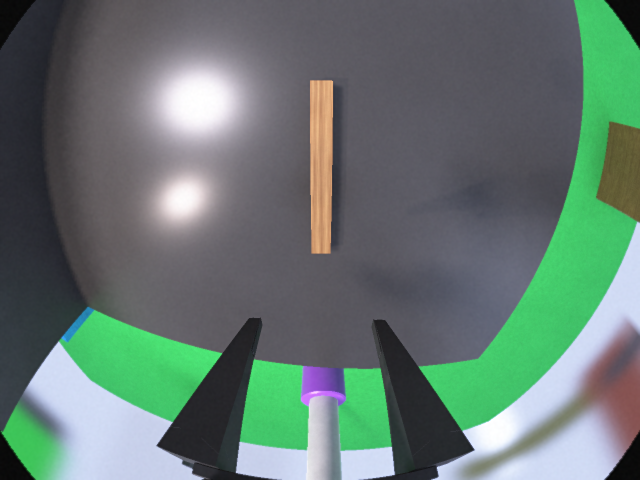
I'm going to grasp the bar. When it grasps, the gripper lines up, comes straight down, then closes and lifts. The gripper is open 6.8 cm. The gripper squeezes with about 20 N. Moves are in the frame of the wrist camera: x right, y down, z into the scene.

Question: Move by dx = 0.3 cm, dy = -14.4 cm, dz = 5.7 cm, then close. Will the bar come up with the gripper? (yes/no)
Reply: yes

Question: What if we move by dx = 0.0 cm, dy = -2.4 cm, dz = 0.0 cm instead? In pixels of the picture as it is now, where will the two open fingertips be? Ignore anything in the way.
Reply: [260, 283] and [373, 284]

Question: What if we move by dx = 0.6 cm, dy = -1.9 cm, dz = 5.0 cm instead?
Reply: [283, 279] and [367, 279]

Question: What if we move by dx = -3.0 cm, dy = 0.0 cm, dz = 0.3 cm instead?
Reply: [219, 316] and [323, 322]

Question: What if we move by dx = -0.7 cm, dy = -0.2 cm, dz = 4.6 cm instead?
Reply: [266, 299] and [350, 301]

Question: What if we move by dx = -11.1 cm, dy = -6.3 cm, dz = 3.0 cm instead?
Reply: [150, 225] and [216, 224]

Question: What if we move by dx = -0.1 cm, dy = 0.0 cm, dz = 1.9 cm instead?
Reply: [267, 312] and [365, 313]

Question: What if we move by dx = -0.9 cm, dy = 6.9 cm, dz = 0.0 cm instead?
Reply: [257, 404] and [351, 408]

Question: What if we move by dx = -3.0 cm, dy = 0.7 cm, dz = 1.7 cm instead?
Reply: [228, 319] and [322, 325]
